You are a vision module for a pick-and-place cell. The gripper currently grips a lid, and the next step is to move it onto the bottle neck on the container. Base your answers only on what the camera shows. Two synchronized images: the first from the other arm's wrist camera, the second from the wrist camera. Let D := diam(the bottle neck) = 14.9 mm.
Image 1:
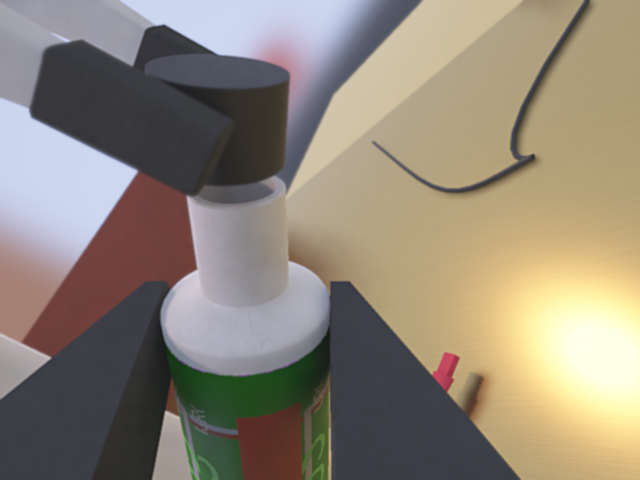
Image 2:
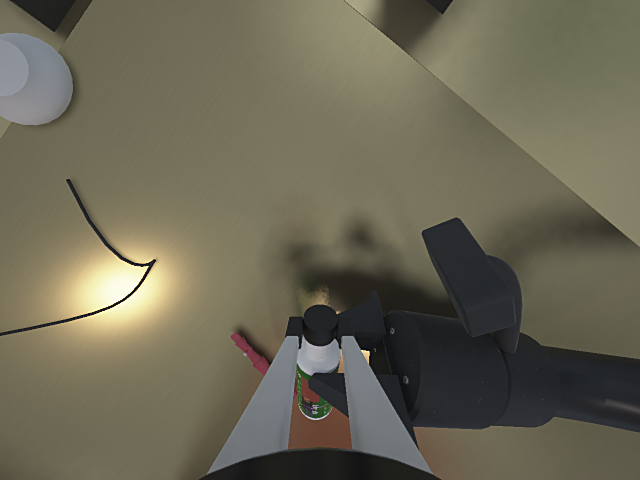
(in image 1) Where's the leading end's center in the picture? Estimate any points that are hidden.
(220, 159)
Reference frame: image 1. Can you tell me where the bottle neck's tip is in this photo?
(236, 187)
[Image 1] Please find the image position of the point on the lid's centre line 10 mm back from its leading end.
(219, 90)
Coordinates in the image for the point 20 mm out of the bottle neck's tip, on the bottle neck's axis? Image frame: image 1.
(224, 46)
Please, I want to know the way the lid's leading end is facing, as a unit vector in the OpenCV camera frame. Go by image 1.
[-0.09, 0.85, 0.52]
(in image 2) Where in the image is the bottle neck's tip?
(318, 333)
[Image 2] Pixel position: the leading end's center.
(319, 332)
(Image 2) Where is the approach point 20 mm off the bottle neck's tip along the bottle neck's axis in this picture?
(319, 313)
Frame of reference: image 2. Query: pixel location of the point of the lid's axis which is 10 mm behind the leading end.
(320, 320)
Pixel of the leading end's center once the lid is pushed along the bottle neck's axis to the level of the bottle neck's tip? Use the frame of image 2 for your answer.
(319, 336)
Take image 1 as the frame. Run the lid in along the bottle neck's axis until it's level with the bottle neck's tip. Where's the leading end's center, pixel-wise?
(223, 187)
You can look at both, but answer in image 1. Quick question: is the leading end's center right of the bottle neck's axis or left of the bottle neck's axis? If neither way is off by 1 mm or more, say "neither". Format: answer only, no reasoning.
left
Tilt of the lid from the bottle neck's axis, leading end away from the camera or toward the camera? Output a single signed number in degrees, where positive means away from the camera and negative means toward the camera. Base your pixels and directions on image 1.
3.5
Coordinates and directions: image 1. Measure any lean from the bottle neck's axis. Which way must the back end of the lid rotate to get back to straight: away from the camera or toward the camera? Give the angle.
Away from the camera, 3.5°
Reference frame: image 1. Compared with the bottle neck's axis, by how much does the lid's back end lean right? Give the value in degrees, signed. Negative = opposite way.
4.8
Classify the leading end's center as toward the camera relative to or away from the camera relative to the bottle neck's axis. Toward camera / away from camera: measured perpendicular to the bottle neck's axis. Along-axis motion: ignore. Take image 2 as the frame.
toward
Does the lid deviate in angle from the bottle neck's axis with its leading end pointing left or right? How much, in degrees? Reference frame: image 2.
1.9 degrees left
